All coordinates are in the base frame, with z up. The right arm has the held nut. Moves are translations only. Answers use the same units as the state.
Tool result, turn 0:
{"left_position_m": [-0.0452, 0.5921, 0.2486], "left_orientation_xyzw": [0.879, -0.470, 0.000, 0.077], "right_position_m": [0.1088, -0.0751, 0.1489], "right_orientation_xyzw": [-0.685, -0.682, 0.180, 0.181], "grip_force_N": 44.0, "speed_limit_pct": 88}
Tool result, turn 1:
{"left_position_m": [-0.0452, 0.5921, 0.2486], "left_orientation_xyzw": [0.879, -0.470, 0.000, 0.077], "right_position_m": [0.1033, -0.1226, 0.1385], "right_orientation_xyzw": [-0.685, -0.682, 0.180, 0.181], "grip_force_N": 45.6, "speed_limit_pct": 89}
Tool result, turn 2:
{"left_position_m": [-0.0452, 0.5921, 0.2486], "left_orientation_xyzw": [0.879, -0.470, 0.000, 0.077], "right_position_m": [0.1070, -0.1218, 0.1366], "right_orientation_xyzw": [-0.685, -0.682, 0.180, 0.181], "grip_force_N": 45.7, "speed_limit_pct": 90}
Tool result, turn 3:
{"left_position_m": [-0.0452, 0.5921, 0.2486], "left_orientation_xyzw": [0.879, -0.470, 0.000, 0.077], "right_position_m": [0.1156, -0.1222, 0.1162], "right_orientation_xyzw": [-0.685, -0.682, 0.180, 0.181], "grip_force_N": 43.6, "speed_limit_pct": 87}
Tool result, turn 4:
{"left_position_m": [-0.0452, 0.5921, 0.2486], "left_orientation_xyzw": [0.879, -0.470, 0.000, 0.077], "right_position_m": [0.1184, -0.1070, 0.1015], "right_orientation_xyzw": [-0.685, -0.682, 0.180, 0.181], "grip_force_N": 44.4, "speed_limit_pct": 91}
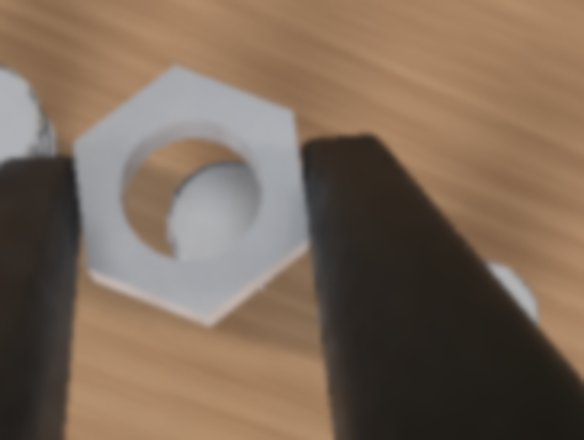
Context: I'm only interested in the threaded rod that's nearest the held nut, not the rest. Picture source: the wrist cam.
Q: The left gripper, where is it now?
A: [-0.0452, 0.5921, 0.2486]
